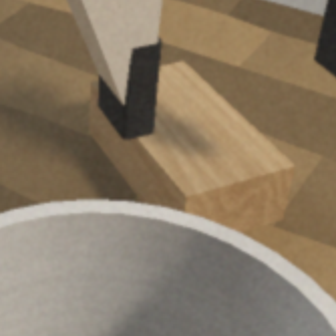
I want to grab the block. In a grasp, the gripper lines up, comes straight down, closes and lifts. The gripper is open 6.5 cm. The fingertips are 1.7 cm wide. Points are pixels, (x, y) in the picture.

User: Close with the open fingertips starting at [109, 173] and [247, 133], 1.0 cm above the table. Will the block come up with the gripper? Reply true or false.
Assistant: true
